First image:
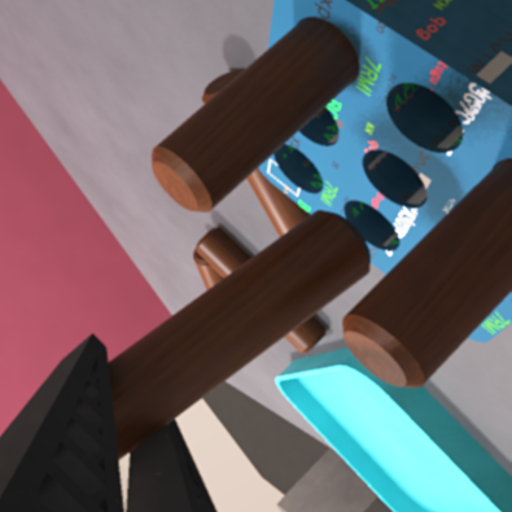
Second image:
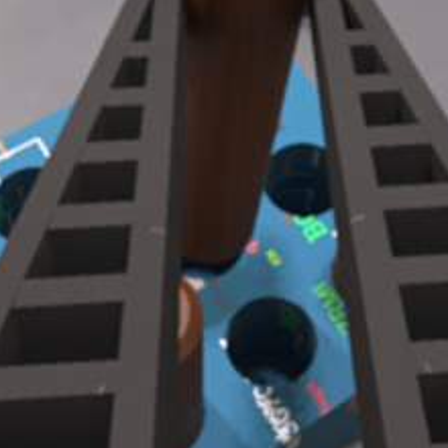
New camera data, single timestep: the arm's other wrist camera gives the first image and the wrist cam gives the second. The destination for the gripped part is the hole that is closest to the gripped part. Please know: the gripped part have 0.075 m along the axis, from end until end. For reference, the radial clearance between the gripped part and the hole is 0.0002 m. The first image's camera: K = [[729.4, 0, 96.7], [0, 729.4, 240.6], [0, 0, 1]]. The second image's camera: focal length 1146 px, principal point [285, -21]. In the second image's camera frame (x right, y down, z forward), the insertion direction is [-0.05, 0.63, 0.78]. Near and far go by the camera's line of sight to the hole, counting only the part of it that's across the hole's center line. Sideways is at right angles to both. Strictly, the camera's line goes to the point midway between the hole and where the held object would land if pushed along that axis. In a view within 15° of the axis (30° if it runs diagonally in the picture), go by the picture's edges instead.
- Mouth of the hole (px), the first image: [393, 179]
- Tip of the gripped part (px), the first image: [348, 237]
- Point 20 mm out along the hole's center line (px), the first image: [334, 236]
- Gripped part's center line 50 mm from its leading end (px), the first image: [157, 378]
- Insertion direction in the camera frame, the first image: [0.74, -0.65, 0.19]
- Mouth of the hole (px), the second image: [202, 238]
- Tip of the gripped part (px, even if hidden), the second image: [206, 226]
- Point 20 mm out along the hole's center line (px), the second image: [201, 189]
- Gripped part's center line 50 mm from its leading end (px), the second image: [238, 40]
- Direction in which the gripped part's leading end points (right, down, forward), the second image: [-0.14, 0.69, 0.71]
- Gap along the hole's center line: 22 mm
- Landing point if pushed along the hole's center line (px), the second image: [206, 278]
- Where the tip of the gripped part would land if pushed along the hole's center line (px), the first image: [415, 172]
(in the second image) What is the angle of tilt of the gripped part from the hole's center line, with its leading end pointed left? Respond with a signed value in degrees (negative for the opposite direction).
+6
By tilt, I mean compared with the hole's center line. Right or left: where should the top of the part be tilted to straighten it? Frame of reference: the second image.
left
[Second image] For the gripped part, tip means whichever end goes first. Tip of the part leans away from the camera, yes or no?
No
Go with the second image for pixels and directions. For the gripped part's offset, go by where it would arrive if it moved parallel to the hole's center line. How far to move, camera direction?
8 mm away from the camera.
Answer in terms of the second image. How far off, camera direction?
8 mm too close to the camera.
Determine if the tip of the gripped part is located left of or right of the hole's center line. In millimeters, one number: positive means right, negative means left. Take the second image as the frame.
+1
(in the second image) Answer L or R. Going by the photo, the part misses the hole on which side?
R
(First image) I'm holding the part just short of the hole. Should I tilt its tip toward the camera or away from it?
Away from the camera.
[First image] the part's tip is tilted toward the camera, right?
yes
